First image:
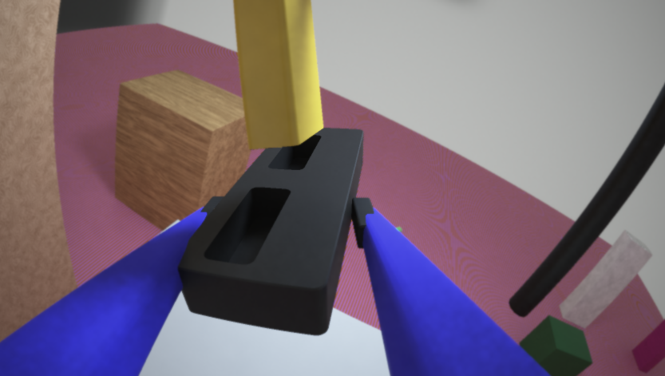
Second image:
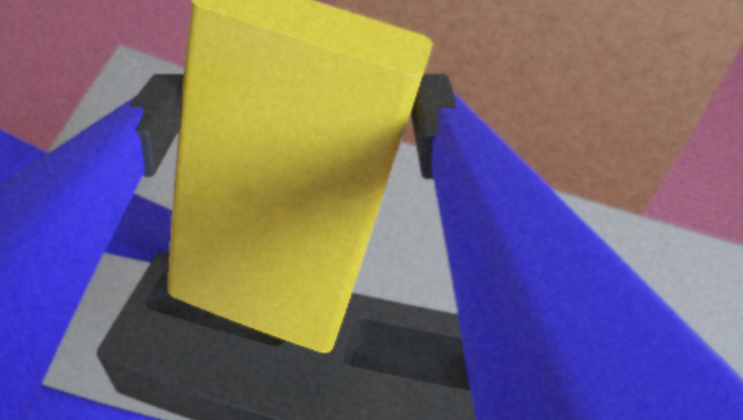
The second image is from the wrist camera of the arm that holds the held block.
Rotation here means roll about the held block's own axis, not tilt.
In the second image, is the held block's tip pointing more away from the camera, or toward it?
Away

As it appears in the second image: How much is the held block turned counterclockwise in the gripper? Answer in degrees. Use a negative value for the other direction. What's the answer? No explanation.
-14

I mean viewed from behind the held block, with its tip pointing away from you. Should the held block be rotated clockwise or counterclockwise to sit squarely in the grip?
Counterclockwise
